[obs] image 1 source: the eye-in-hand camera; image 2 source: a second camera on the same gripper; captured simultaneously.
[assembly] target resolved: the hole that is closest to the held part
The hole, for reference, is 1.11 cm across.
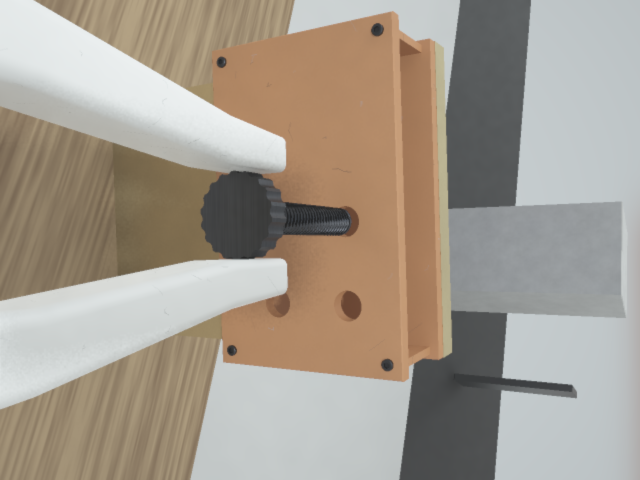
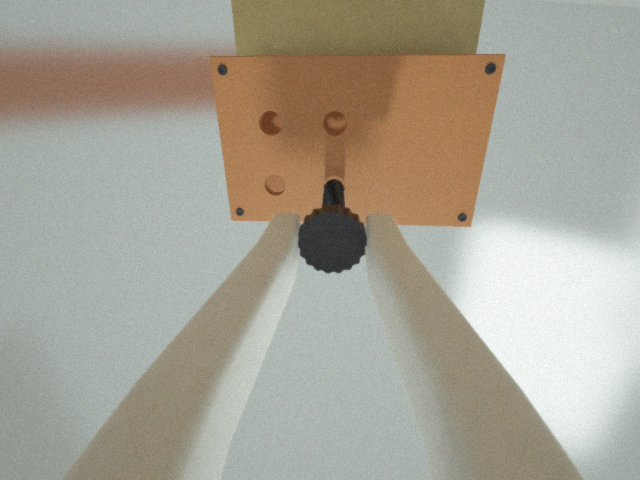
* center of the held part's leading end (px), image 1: (339, 221)
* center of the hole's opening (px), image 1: (345, 221)
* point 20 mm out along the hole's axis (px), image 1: (316, 222)
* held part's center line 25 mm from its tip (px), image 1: (302, 219)
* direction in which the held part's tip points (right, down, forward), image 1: [0.50, 0.00, 0.87]
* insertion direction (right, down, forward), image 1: [0.50, -0.04, 0.87]
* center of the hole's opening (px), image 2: (334, 186)
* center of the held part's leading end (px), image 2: (334, 188)
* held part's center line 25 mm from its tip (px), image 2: (333, 207)
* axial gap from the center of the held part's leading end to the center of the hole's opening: 3.7 mm
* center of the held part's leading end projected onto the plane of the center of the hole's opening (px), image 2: (334, 185)
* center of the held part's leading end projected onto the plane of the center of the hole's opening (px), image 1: (344, 221)
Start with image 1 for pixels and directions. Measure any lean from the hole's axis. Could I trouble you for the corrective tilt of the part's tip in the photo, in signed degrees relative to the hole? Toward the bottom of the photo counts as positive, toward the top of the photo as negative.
-2°
